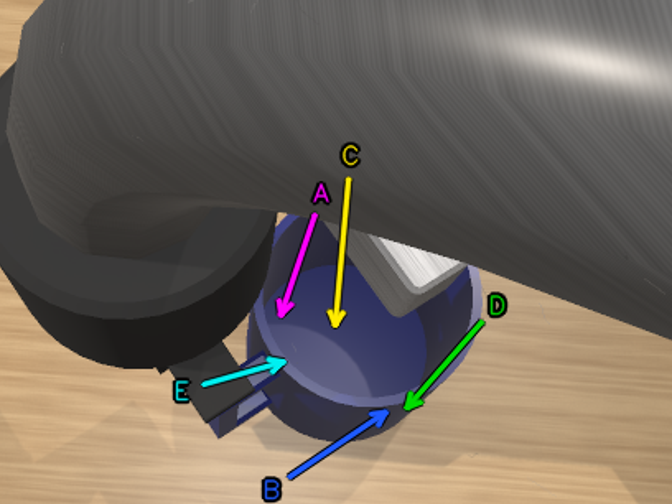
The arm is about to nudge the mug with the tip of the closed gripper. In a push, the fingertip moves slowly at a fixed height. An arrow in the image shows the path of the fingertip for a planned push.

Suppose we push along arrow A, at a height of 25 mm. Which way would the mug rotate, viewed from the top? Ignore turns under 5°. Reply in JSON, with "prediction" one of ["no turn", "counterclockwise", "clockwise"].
{"prediction": "counterclockwise"}
